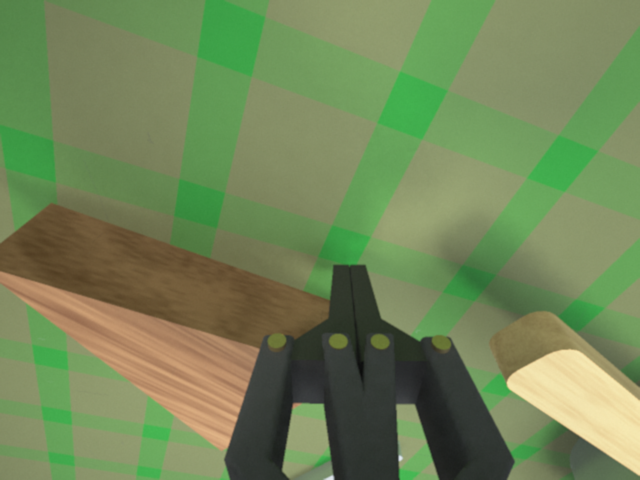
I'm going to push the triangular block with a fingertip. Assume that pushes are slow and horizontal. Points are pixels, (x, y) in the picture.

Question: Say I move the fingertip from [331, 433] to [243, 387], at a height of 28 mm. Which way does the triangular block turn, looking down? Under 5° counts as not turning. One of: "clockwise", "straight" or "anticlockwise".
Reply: straight
